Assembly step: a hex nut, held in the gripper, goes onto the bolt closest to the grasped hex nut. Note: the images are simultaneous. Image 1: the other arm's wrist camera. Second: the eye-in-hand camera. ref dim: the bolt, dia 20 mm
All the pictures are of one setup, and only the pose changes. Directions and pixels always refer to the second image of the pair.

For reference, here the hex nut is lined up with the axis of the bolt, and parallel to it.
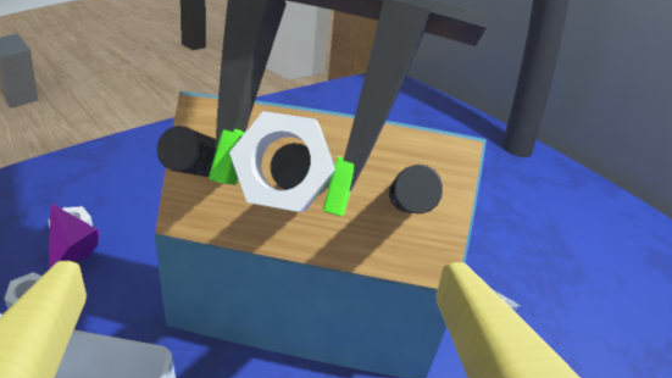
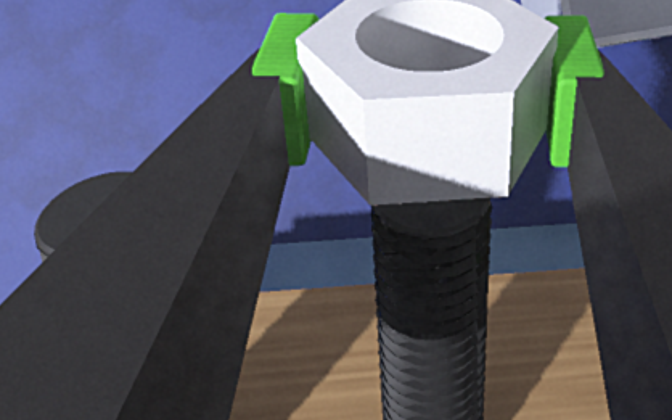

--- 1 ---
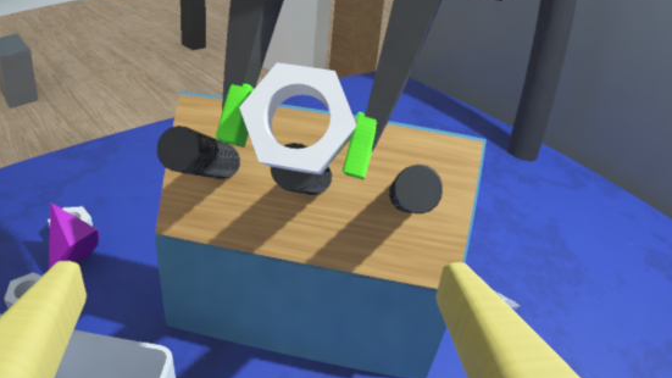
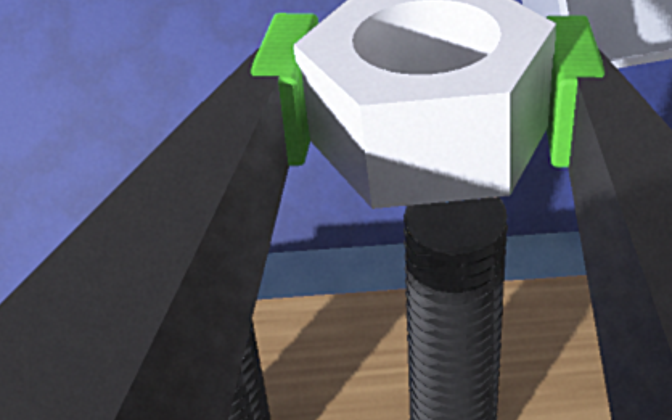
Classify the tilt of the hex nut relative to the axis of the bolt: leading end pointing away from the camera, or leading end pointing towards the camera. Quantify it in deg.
1° away
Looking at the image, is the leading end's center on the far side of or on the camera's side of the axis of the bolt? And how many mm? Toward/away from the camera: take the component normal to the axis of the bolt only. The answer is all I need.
14 mm to the camera's side
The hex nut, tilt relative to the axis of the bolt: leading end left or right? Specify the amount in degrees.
3° right
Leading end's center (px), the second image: [432, 131]
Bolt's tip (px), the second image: [455, 211]

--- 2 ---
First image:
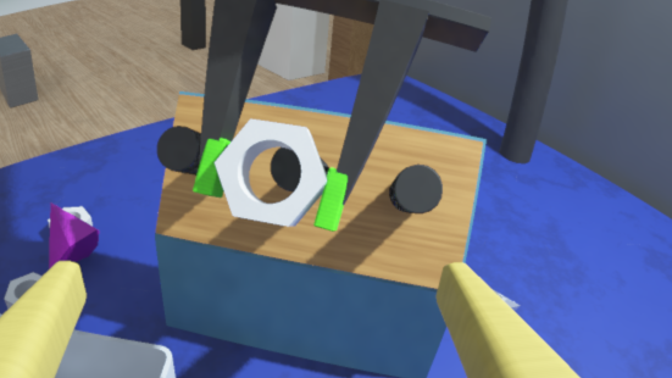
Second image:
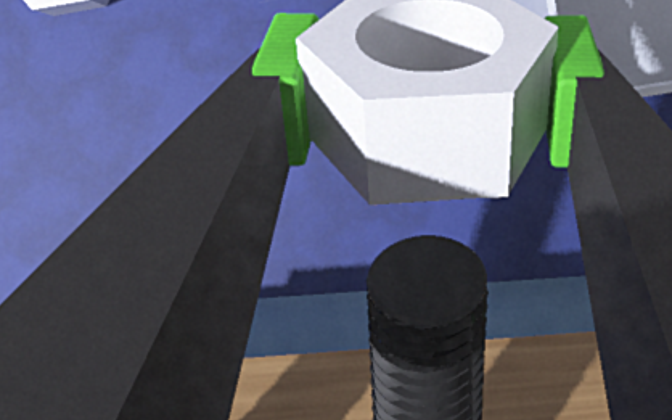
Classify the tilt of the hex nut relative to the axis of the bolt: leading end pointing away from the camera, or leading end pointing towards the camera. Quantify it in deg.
2° away
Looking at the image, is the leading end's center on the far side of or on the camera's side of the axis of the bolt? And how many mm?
5 mm to the far side
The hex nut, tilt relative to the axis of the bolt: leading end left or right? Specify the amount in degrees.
0°
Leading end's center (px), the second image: [430, 130]
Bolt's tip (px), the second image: [427, 274]

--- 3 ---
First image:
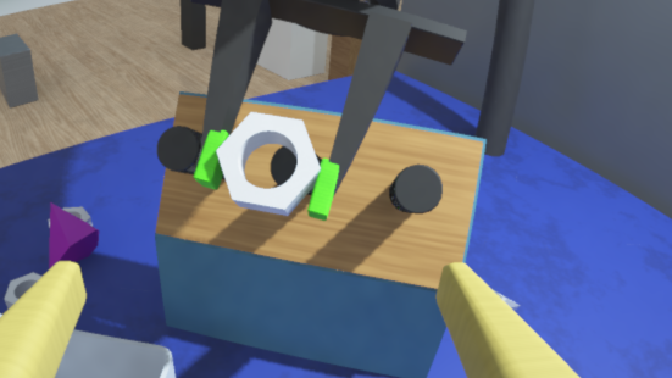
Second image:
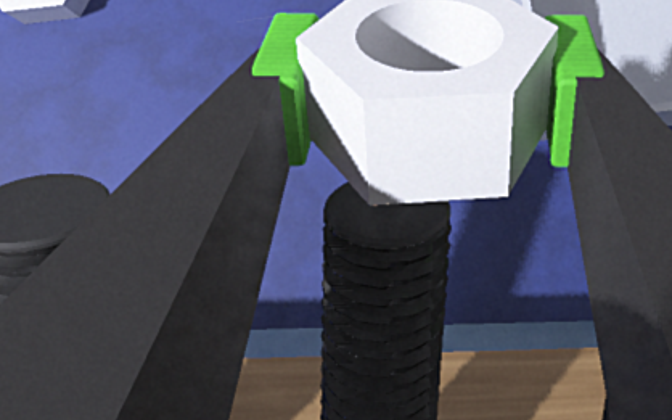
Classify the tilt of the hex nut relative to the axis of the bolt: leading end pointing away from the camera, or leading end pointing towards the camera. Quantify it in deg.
10° away
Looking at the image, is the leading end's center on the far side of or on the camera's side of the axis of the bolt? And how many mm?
4 mm to the far side
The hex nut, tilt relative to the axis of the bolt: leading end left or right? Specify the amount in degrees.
3° right
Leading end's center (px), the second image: [430, 130]
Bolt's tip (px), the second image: [388, 203]

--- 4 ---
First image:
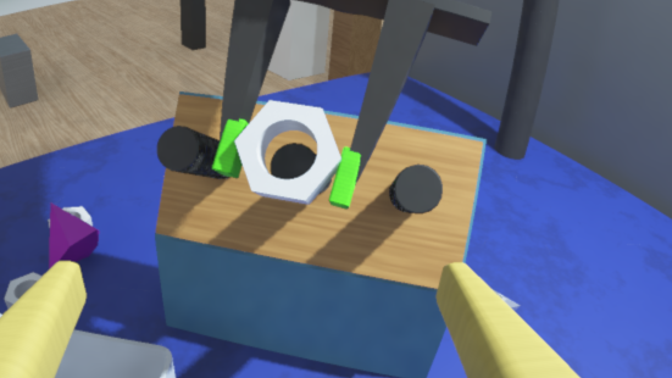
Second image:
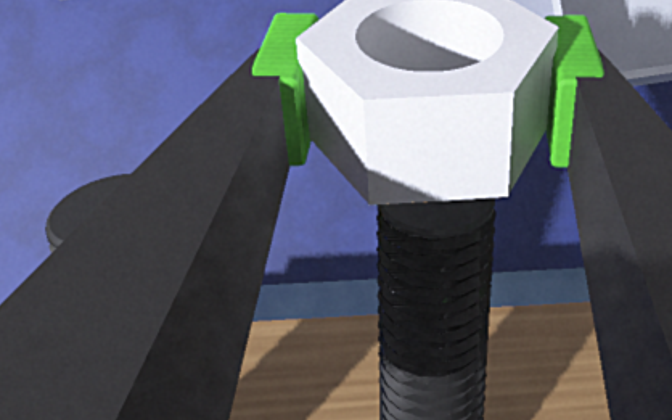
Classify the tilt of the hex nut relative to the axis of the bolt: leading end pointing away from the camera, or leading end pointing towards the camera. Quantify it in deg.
5° away
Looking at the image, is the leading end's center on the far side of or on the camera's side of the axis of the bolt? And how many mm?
3 mm to the camera's side
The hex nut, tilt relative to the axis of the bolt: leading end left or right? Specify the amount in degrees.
1° right
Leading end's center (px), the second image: [430, 130]
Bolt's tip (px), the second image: [436, 193]

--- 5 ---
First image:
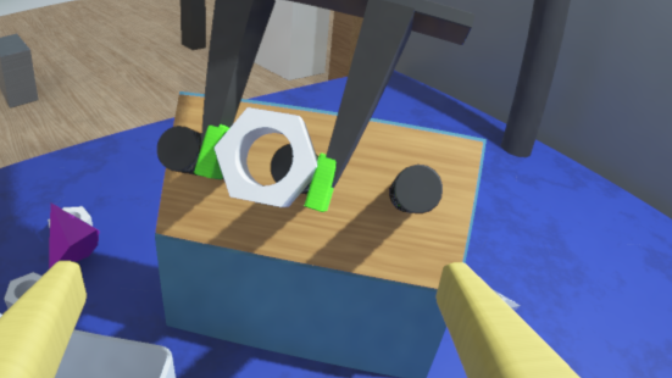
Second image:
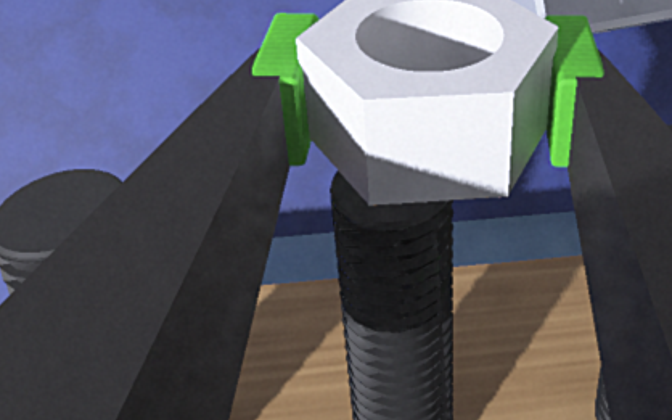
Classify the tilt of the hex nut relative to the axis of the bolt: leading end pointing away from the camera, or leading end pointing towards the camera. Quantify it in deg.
1° towards
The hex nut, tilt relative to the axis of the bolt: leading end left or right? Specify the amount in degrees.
0°
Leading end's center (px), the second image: [430, 130]
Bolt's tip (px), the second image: [391, 181]
